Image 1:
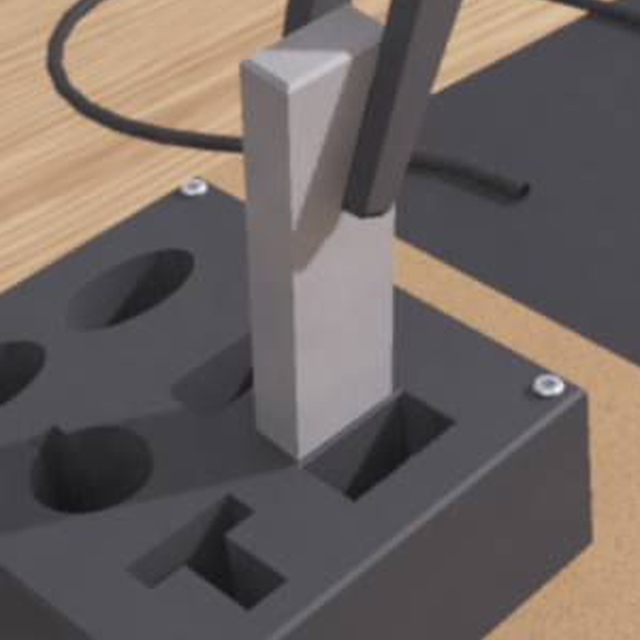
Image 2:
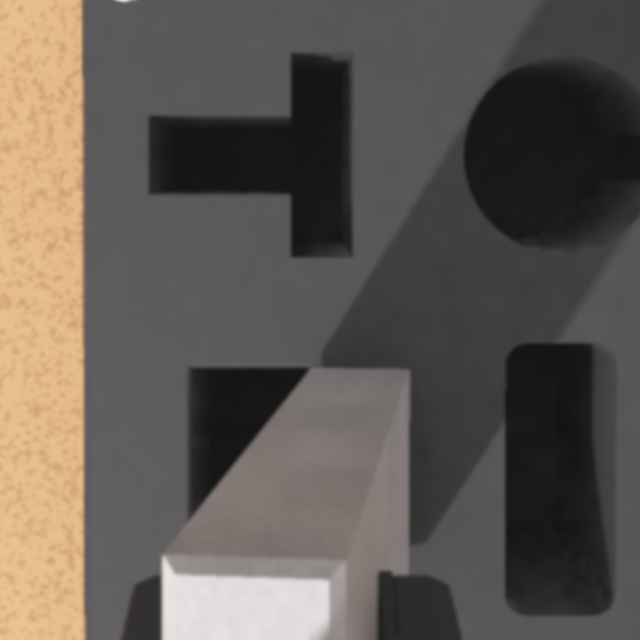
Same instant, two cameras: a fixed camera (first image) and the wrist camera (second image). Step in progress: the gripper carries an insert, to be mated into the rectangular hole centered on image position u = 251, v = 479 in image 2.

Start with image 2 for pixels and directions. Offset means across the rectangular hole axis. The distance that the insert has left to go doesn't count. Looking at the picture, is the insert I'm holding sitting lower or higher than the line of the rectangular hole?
higher
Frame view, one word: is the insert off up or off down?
up
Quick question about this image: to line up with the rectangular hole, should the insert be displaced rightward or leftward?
It should be displaced leftward.
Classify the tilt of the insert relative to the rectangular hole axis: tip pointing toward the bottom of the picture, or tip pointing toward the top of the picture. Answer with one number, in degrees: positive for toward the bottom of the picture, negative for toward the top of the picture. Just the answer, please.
-1
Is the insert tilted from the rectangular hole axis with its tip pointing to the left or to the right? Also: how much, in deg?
Right, 7°
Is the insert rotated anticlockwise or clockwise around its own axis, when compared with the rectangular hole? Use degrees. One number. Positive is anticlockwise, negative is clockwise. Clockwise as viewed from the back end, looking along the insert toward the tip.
0
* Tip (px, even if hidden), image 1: [324, 414]
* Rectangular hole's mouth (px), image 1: [378, 443]
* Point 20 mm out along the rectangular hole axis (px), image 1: [369, 364]
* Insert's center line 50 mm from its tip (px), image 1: [321, 220]
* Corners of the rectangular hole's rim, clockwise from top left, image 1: [299, 465], [402, 390], [456, 422], [353, 501]
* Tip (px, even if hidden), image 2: [360, 468]
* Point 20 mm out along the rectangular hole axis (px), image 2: [246, 516]
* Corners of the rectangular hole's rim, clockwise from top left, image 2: [190, 367], [311, 367], [310, 591], [191, 591]
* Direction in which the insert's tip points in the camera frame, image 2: [0.12, -0.04, 0.99]
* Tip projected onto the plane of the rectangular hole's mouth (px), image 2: [360, 467]
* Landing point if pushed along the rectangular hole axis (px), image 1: [325, 418]
